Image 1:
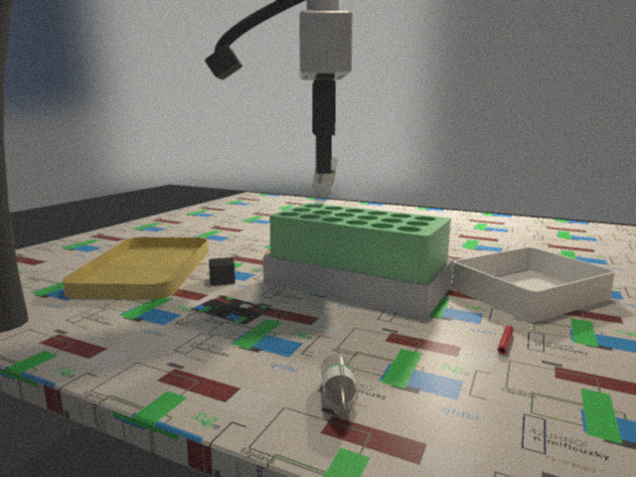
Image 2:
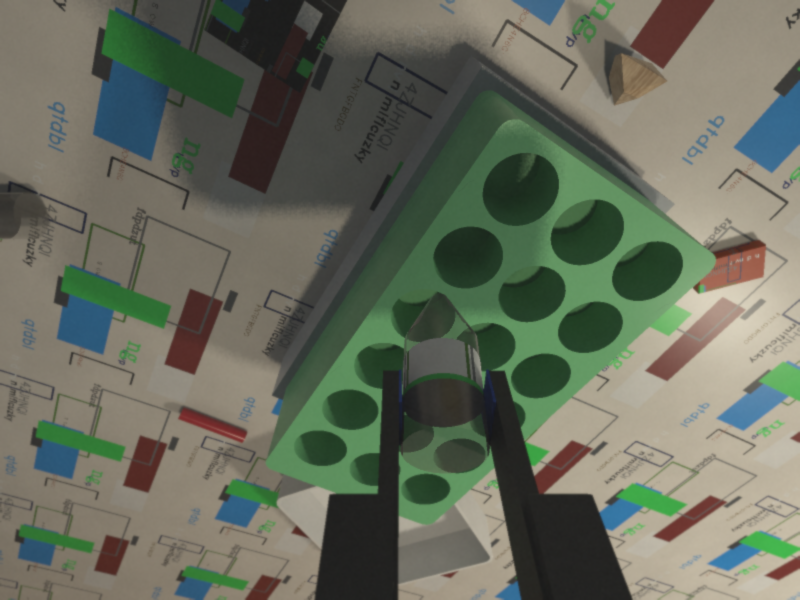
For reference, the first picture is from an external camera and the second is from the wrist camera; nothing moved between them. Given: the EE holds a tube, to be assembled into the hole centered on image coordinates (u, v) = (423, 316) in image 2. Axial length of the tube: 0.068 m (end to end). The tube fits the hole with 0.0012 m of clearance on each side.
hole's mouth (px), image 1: (333,219)
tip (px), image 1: (318,207)
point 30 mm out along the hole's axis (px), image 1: (333,197)
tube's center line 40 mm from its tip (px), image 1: (323,178)
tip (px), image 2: (439,299)
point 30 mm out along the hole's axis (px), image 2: (426,359)
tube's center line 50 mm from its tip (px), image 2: (443,400)
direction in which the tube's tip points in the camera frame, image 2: [0.03, -0.67, 0.74]
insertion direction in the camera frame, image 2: [0.00, -0.54, 0.84]
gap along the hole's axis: 15.1 mm
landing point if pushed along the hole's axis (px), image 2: (436,280)
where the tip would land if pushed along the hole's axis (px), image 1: (318,218)
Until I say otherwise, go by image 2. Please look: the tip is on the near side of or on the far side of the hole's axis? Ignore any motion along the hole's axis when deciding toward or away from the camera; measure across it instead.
near side
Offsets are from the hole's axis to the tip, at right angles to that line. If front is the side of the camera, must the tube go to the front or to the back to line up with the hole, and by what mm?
To the back, 18.3 mm.
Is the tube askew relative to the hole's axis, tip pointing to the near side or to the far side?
near side
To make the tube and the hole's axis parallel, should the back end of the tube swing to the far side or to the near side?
near side
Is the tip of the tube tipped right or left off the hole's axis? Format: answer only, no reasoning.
right
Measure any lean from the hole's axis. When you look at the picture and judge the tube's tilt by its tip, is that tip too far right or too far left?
The tip is too far right.
